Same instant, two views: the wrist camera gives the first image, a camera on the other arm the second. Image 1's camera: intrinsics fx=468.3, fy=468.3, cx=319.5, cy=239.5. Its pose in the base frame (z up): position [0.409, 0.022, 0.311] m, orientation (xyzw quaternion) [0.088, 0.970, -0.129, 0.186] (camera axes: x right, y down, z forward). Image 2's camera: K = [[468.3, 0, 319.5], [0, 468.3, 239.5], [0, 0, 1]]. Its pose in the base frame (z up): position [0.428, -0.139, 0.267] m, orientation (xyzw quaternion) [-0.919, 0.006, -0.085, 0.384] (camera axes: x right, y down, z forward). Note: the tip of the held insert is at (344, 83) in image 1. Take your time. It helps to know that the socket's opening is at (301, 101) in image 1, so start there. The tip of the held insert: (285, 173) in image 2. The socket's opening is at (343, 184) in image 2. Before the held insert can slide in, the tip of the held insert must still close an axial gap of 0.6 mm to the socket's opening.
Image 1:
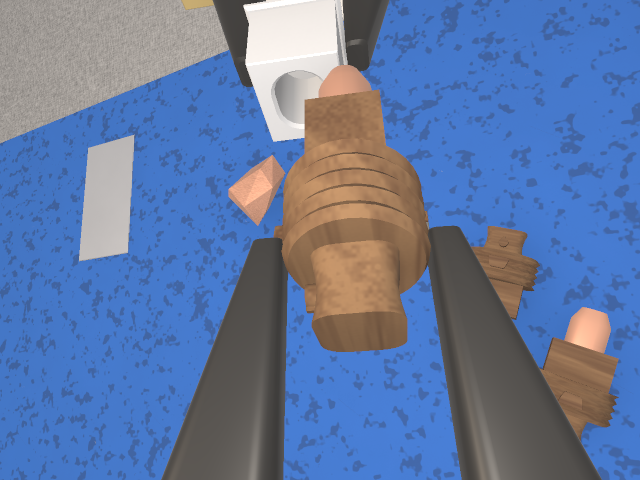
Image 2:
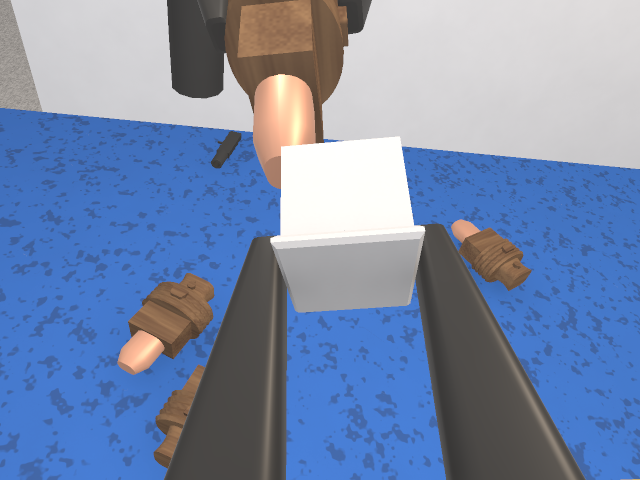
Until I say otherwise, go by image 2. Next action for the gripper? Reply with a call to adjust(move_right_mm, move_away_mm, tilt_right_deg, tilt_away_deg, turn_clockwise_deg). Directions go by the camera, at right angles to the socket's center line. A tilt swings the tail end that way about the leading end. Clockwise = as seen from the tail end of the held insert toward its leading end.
adjust(13.2, 4.0, 0, 0, 0)

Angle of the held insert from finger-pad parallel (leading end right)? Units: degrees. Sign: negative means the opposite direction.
0

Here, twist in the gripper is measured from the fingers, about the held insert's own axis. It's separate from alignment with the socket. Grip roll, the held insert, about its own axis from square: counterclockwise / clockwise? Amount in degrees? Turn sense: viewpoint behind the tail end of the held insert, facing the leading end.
3 degrees counterclockwise
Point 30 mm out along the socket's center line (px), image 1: (301, 186)
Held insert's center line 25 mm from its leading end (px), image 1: (349, 154)
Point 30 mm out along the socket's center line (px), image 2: (336, 93)
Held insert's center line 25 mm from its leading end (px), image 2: (285, 95)
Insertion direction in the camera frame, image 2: [0.03, 0.86, -0.50]
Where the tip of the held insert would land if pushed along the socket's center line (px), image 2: (285, 175)
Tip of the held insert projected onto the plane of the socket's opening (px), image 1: (344, 81)
